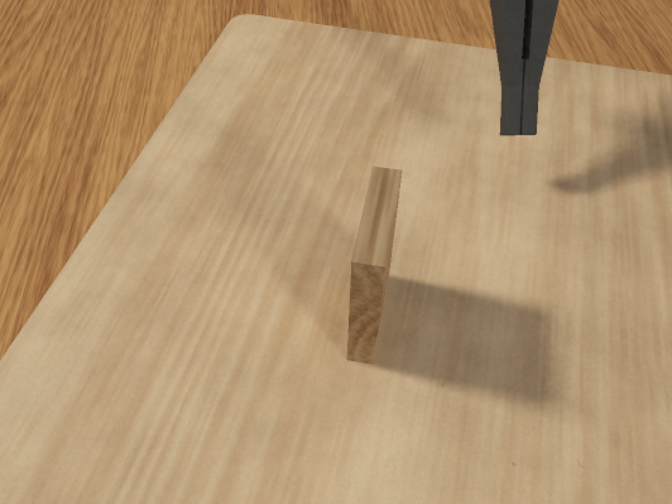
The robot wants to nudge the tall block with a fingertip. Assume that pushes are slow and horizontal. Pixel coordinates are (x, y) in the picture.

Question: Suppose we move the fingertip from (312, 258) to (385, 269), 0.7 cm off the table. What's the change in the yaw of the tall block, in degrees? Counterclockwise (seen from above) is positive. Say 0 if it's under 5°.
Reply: -30
